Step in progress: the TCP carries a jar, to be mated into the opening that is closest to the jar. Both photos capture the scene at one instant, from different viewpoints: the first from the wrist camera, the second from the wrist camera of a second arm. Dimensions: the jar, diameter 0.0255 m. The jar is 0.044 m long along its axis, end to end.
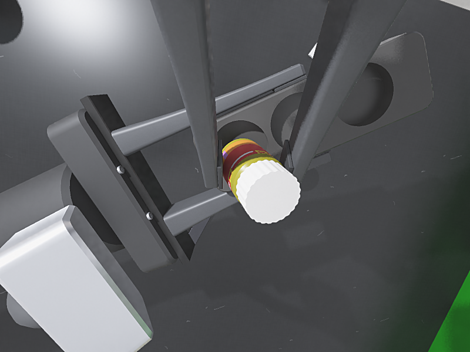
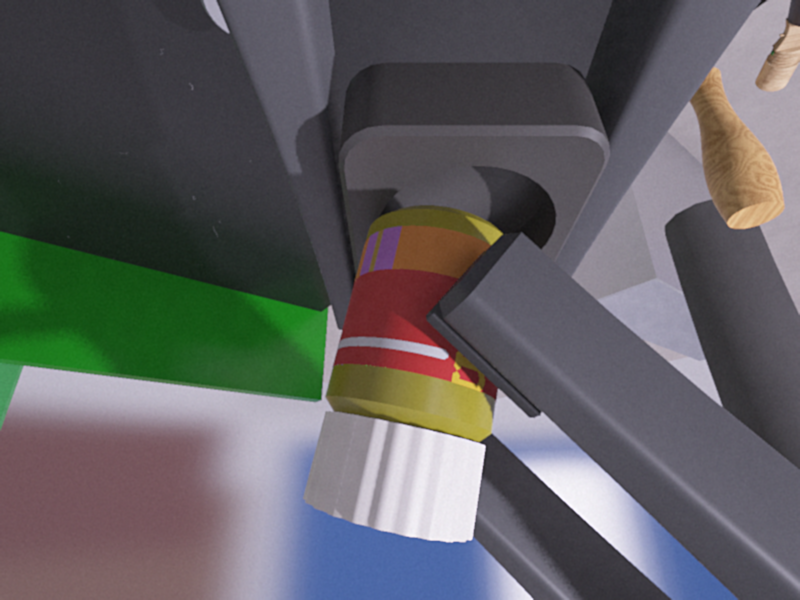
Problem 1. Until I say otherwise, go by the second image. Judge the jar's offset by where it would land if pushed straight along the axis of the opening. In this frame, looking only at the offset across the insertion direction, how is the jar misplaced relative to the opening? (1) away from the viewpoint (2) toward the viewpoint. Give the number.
2

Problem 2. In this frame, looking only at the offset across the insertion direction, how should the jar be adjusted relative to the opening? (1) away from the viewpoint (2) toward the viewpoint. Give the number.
1
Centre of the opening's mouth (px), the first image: (240, 149)
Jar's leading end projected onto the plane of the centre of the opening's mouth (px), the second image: (441, 225)
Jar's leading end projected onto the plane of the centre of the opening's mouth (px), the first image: (239, 158)
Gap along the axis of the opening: 3.2 mm

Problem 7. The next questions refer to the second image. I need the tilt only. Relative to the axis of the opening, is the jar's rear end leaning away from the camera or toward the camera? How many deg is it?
10 degrees away

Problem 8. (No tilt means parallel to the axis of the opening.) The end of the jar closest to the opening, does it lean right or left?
It leans right.
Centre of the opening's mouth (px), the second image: (464, 234)
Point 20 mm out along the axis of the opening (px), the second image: (473, 332)
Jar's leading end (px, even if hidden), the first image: (239, 159)
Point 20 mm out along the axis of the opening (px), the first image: (242, 158)
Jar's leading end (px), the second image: (442, 239)

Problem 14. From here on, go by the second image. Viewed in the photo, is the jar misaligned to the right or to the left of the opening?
Left

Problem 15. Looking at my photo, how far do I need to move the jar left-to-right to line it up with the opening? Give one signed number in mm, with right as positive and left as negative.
+4.0 mm
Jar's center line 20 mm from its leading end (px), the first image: (252, 174)
